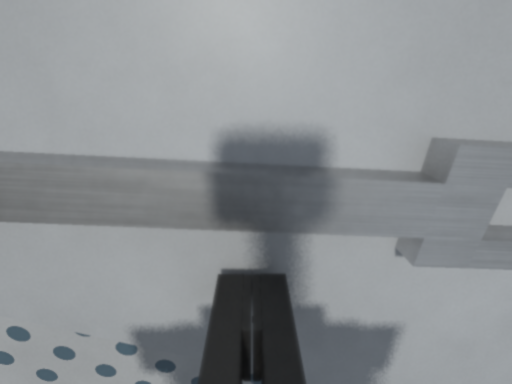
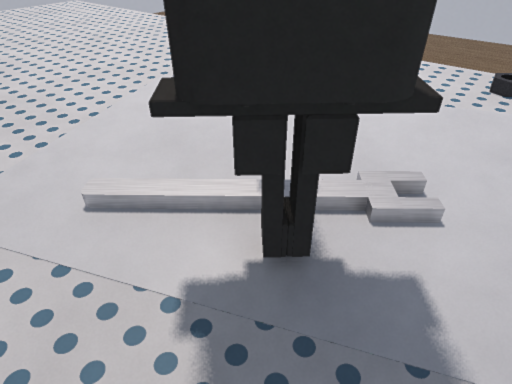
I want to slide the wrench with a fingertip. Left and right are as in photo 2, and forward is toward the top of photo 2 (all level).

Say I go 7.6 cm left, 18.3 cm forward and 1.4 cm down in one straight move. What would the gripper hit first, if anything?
The wrench
